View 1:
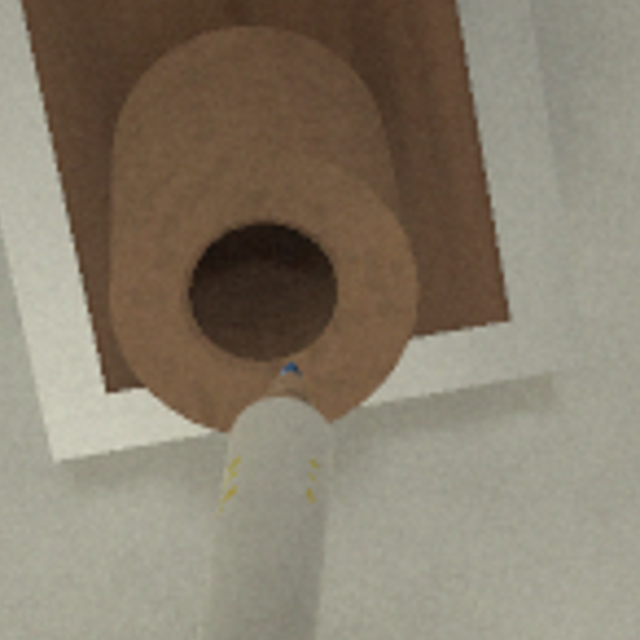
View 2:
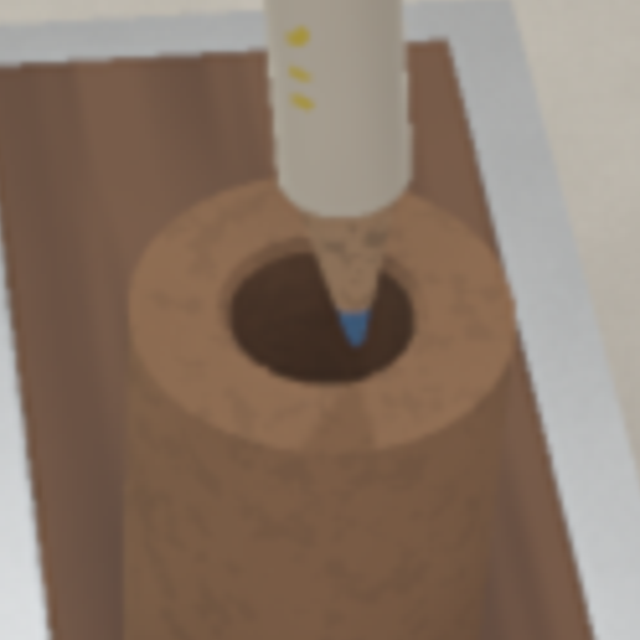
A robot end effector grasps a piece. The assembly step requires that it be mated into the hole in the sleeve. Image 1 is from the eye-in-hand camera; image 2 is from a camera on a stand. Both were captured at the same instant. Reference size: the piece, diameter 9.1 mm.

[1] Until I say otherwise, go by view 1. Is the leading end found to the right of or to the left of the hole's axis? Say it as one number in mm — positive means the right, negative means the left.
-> +1.9
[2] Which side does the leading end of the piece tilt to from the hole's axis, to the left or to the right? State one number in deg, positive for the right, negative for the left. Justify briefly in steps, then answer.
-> Leading end at (291, 366)
30 mm back along its center line: (272, 515)
If it were straight, that would be at (309, 514)
The difference has a component of 36.4 px to the left
At about 12.1 px/mm, that's 36.4 / 12.1 = 3.0 mm
Its back end leans asin(3.0 / 30) = 6° that way, so its leading end points to the right
Answer: +6
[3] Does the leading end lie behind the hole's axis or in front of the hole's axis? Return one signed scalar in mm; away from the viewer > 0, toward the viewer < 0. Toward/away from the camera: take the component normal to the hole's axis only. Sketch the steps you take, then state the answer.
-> View 1: leading end at (291, 366), hole at (263, 296)
View 2: leading end at (356, 340), hole at (323, 309)
Let g be the gap along the axis, d the offset away from view 1's camera, and s the offset to the right in view 1
s ≈ 1.9 mm
In view 1 it looks 6.7 mm out along the axis: 0.38 g + 0.92 d - 0.01 s = 6.7
In view 2 it looks -2.0 mm out along the axis: 0.7 g - 0.71 d + 0.08 s = -2.0
Solving: g = 3.1 mm, d = 6.0 mm
Answer: +6.0
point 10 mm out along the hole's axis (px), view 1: (268, 339)
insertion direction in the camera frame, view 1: [0.02, -0.33, 0.94]
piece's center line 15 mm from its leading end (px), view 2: (345, 188)
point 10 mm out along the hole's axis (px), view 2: (329, 211)
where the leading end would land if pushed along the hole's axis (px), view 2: (354, 368)
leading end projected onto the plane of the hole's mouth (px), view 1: (290, 353)
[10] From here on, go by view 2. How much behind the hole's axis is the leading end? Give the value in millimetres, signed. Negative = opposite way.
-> -5.8
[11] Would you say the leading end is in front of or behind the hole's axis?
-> in front
